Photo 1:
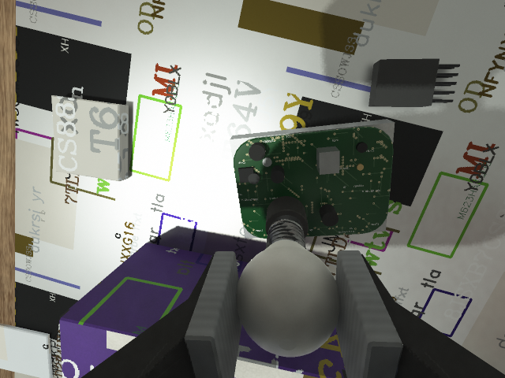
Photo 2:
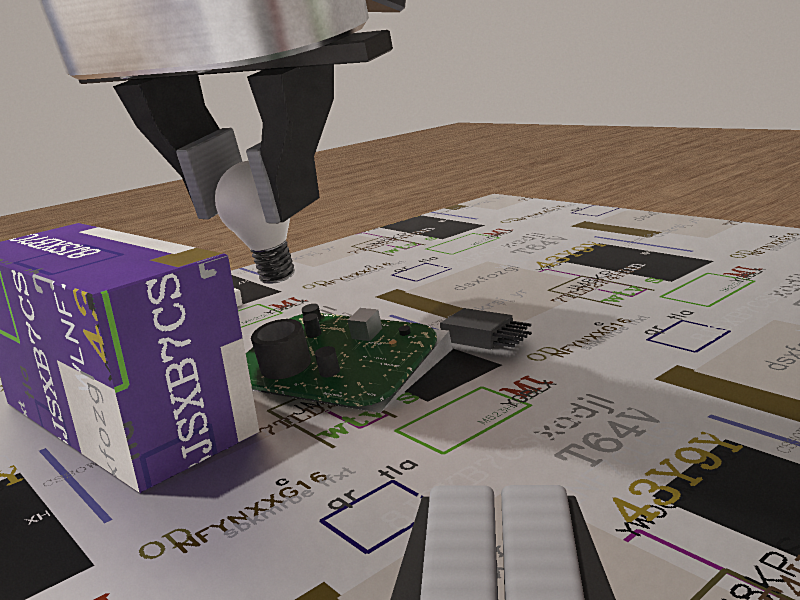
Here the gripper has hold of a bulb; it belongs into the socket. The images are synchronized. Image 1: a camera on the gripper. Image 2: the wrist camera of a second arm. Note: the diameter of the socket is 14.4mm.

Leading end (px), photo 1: [285, 233]
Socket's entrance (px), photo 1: [286, 228]
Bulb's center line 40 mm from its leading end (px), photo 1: [287, 327]
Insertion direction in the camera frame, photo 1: [0.09, -0.38, 0.92]
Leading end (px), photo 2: [277, 275]
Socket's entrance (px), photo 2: [276, 331]
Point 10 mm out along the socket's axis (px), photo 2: [269, 307]
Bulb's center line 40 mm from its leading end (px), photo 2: [247, 174]
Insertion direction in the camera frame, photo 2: [0.17, 0.88, 0.44]
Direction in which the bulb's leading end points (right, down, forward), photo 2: [0.20, 0.87, 0.45]
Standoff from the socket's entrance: 18.6 mm
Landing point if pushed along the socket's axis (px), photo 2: [289, 319]
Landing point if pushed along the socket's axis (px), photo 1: [284, 211]

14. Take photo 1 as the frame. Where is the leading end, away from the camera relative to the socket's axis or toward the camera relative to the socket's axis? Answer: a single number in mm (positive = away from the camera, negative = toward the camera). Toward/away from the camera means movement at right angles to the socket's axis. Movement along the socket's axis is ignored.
-9.1

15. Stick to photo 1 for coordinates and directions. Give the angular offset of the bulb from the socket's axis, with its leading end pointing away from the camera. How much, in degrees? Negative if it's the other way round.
-1.2
